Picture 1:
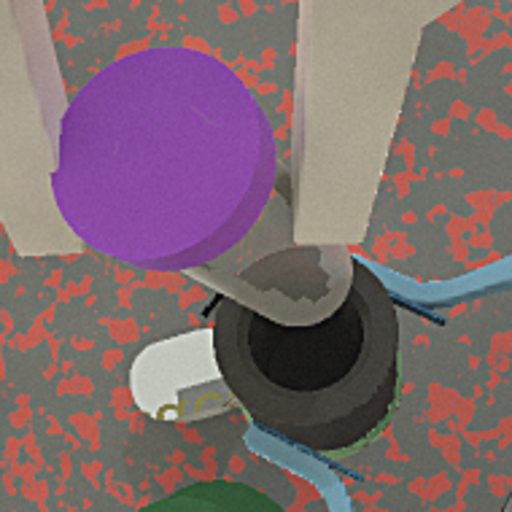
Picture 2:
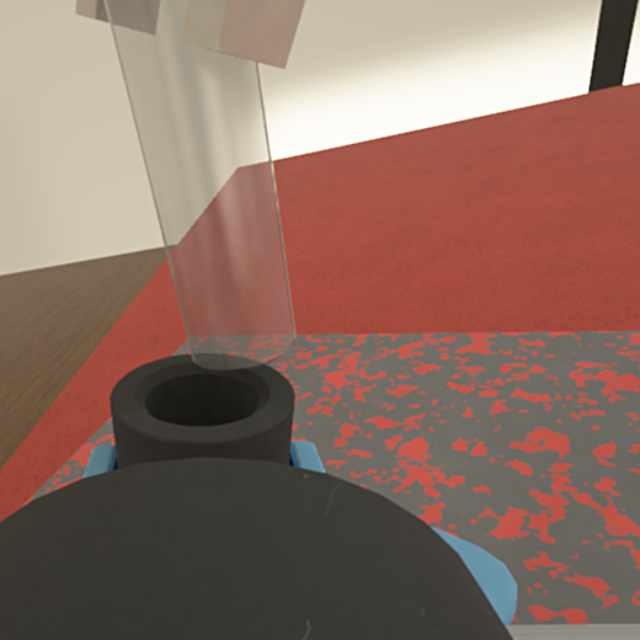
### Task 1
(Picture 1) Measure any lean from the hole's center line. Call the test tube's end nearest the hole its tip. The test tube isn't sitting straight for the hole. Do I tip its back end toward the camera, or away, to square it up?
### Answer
Away
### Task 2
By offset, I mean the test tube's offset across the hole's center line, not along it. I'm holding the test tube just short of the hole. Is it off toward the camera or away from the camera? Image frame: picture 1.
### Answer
It's off away from the camera.
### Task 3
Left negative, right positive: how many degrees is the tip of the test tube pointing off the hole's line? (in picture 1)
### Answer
9°
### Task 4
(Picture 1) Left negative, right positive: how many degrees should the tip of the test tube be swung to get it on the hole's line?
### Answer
-9°
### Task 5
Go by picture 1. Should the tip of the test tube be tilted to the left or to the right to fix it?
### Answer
The tip should be tilted to the left.
